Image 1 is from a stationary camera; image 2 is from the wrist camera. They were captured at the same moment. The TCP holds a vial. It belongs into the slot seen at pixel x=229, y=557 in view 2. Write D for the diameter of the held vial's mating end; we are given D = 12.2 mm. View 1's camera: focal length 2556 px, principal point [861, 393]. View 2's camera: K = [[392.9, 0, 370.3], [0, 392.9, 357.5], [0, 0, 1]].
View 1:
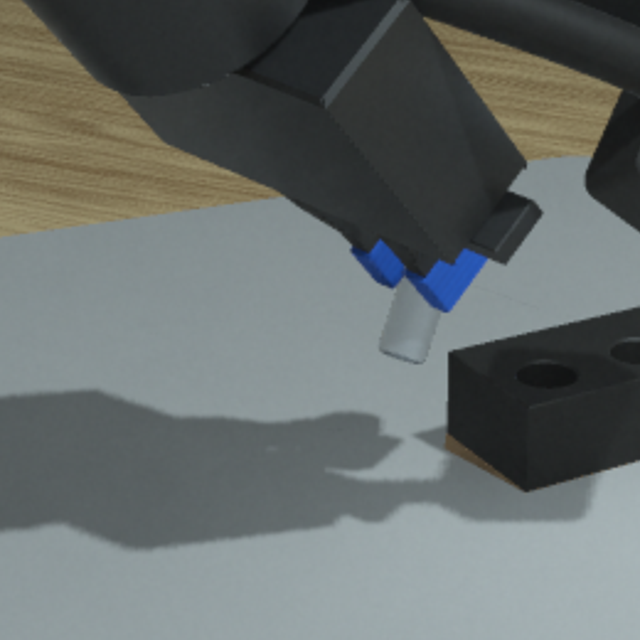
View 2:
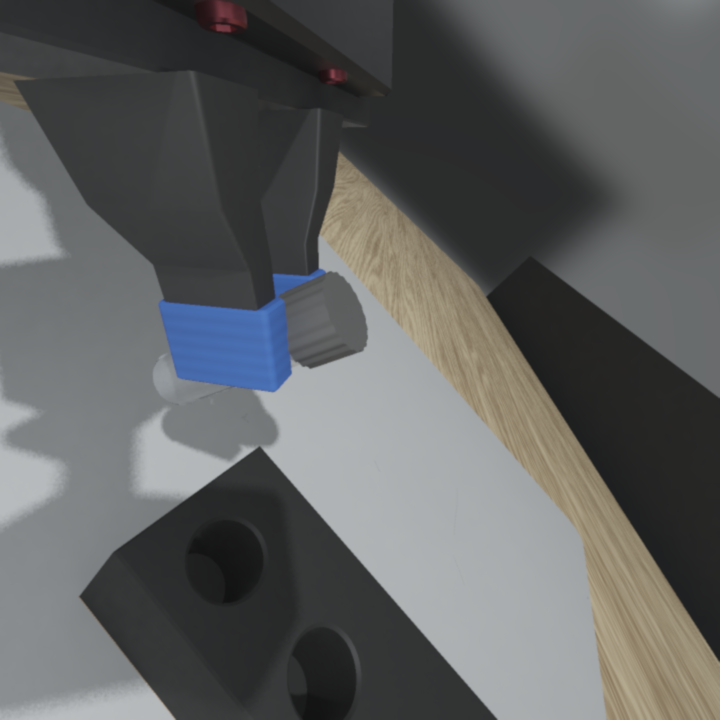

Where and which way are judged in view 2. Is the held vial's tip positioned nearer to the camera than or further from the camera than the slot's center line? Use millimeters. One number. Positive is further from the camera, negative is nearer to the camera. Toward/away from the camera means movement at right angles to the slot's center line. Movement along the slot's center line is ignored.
21.0

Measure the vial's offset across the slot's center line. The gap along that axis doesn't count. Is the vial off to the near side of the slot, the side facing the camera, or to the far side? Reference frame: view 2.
far

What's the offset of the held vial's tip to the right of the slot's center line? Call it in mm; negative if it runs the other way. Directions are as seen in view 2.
-32.1

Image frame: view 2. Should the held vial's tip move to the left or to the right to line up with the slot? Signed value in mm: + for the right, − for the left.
32.1

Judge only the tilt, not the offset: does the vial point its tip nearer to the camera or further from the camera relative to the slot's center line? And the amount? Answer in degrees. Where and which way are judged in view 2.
1 degree further

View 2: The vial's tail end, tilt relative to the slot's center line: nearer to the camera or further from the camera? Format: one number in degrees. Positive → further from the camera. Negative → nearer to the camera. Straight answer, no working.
-1

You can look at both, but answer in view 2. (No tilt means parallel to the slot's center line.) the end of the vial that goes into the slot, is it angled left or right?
left

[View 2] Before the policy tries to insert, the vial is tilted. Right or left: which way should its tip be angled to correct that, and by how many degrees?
Right, 25 degrees
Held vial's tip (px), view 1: [400, 357]
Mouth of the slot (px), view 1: [547, 373]
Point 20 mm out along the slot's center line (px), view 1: [549, 303]
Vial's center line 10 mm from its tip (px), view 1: [412, 319]
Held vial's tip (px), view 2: [175, 379]
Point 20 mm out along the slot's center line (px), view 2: [278, 515]
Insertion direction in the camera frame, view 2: [-0.61, 0.62, 0.49]
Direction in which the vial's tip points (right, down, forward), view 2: [-0.87, 0.29, 0.39]
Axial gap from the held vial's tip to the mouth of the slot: 8.4 mm
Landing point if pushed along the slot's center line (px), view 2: [162, 401]
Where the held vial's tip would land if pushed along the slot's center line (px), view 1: [400, 387]

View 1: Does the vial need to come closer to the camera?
No.

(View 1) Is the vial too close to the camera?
Yes.
